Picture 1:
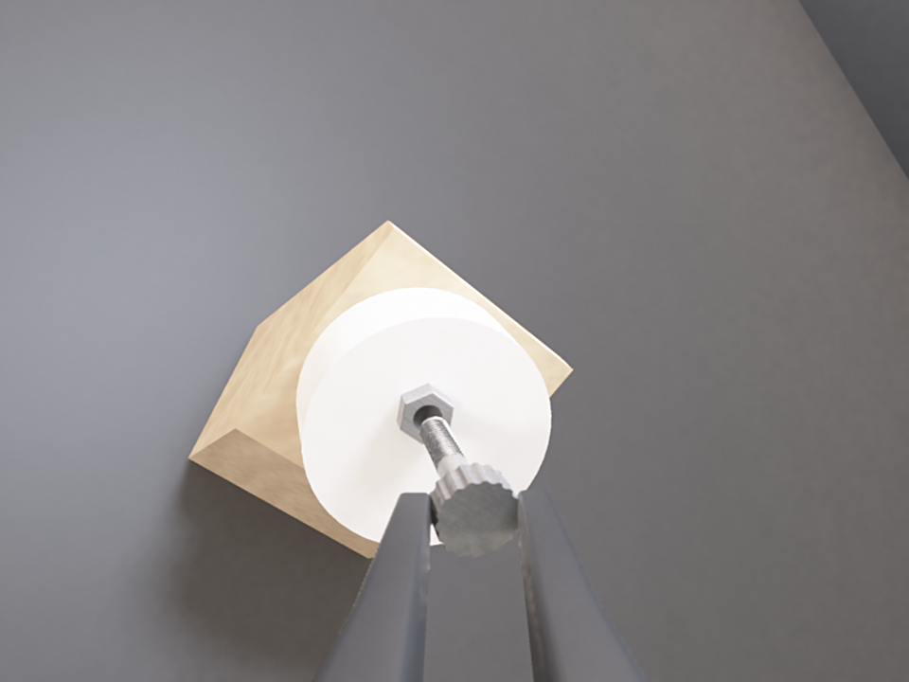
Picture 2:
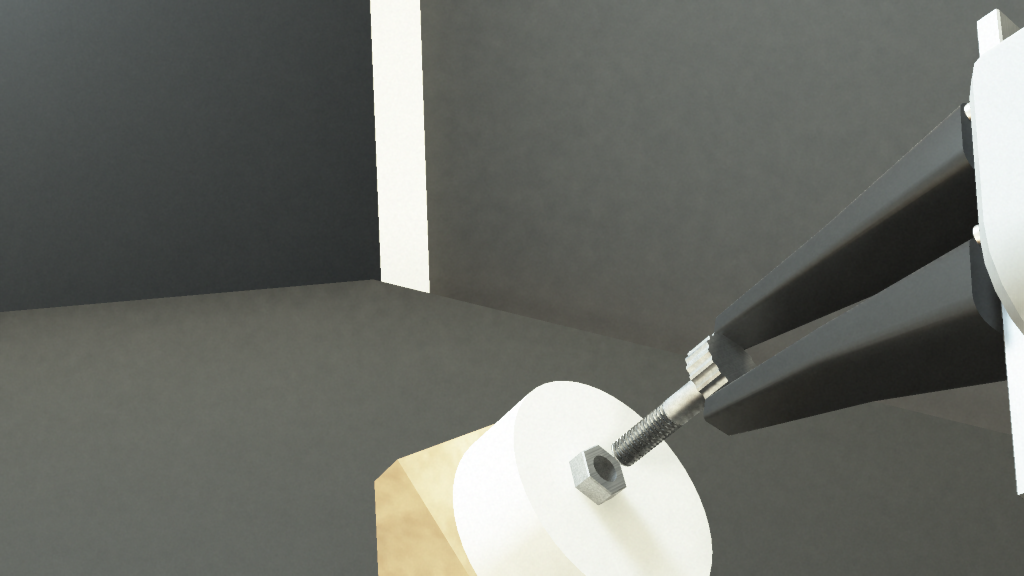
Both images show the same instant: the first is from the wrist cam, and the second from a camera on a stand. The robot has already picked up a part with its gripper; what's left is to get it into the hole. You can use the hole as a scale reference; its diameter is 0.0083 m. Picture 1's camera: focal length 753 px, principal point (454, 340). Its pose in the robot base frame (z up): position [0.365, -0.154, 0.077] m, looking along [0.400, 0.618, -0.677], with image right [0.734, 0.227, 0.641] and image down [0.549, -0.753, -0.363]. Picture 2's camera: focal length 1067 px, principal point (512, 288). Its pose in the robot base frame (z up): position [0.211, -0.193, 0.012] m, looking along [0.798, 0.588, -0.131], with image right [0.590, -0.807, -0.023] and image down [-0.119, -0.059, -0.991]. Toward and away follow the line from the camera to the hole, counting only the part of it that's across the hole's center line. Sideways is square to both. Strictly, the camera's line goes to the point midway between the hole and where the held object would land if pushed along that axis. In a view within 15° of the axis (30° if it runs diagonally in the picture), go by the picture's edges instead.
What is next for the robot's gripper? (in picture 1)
It's lined up and straight, so slide it straight in.
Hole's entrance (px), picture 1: (427, 418)
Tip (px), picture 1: (433, 429)
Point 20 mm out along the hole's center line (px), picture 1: (444, 452)
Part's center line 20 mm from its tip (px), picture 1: (451, 466)
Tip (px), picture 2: (621, 454)
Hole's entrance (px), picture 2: (605, 468)
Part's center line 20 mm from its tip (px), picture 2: (671, 415)
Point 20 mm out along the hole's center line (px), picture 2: (653, 430)
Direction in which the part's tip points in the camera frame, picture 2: [-0.60, 0.60, 0.53]
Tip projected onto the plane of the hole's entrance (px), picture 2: (604, 468)
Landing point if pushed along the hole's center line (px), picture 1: (427, 418)
